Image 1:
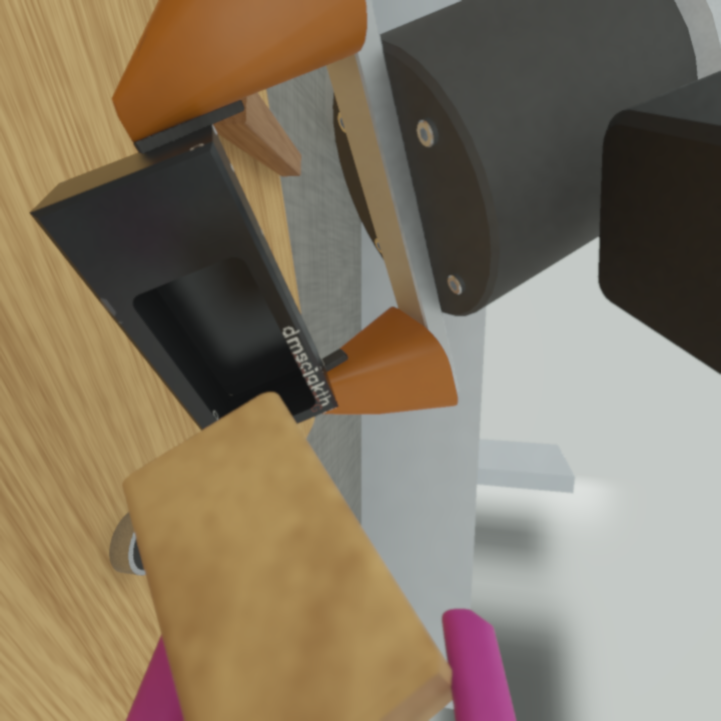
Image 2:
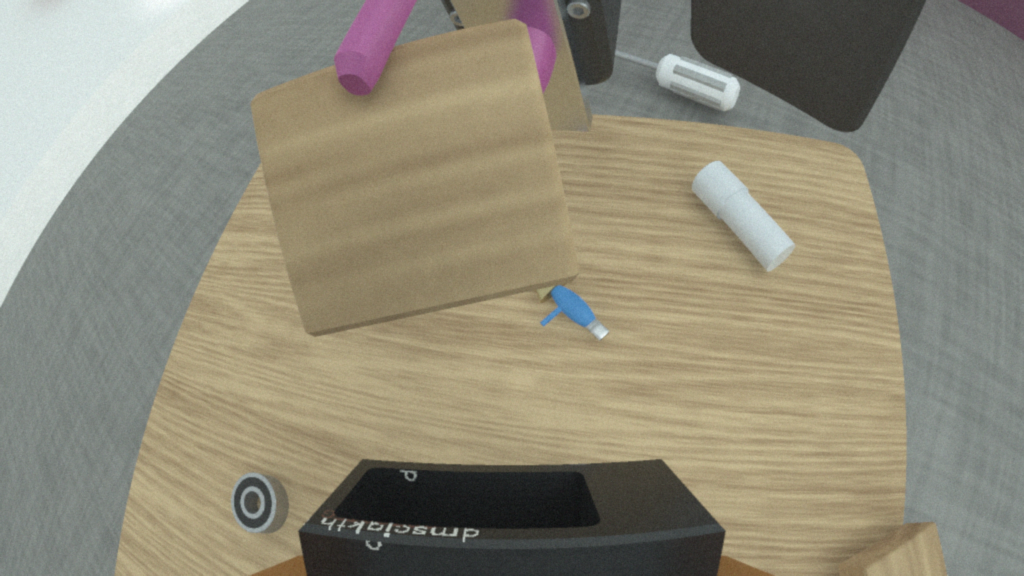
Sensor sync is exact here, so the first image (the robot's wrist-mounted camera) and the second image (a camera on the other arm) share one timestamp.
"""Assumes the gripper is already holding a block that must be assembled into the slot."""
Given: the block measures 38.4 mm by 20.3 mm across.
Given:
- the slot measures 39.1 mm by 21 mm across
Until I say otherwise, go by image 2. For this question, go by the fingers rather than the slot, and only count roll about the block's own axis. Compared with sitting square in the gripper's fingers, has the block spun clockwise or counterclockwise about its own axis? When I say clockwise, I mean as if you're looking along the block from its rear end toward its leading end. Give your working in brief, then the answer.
Across its leading end, its midline runs from (333, 318) to (564, 268)
Square in the fingers, that would run from (344, 311) to (565, 274)
So it's rolled about 13° counterclockwise
So: counterclockwise

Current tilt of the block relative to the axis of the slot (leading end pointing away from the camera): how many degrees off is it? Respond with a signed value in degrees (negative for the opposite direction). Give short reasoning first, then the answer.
If it were straight, the block would be seen about 89° from end-on
It's seen about 78° from end-on
Its rear end leans 89 - 78 = 11° towards the camera, so its leading end points away from the camera
So: 11

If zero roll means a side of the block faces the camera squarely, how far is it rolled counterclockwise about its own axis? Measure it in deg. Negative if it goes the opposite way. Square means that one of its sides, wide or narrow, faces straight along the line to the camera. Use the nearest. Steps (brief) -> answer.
Across its leading end, its midline runs from (333, 318) to (564, 268)
Square to the camera, that would run from (328, 324) to (560, 265)
So it's rolled about 10° clockwise
So: -10
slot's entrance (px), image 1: (236, 359)
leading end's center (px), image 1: (257, 492)
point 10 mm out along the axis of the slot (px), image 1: (238, 389)
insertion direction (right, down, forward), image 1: [-0.28, -0.56, 0.78]
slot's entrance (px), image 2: (468, 496)
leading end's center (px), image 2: (444, 294)
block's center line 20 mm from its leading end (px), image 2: (412, 162)
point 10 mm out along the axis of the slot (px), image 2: (467, 438)
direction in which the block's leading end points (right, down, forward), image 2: [0.21, 0.95, 0.22]
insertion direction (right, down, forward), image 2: [0.00, 1.00, -0.01]
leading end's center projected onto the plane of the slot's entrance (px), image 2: (448, 496)
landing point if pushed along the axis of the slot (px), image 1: (244, 370)

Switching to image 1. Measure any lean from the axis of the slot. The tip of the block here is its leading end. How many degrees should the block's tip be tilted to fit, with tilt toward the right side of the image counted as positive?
17°
